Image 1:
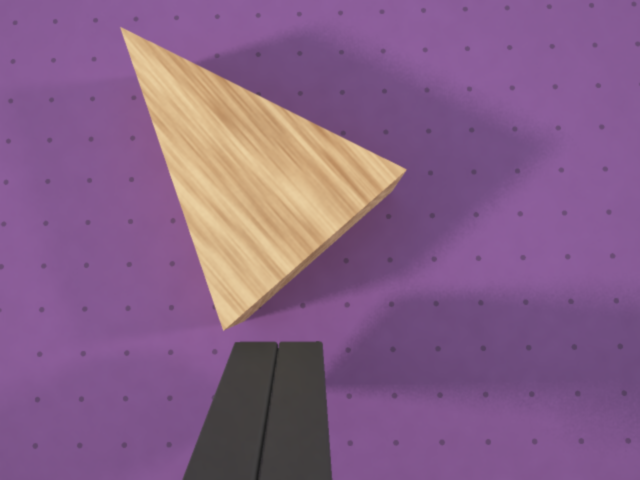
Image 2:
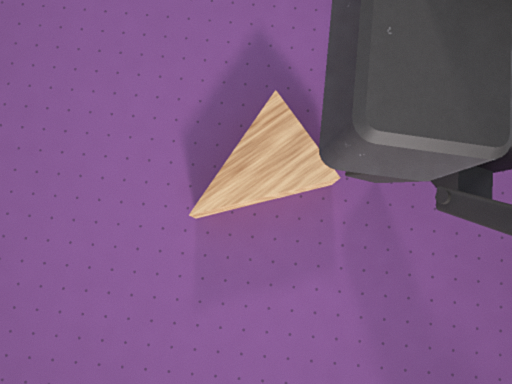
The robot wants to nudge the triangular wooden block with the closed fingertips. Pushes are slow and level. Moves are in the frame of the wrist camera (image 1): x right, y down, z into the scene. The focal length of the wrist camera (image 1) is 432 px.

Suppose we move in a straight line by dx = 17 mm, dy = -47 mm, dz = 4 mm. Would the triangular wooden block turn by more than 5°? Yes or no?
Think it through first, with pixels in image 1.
The push goes from (281, 379) to (362, 146).
In image 1, it goes mostly up.
The center of mass is at (256, 183).
The push's line passes right of the center of mass.
Pushing up, right of the center of mass, turns it counterclockwise.
Answer: Yes

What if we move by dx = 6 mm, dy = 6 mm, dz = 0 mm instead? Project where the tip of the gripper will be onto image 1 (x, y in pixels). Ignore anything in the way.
(312, 411)

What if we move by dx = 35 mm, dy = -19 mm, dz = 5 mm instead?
(447, 281)
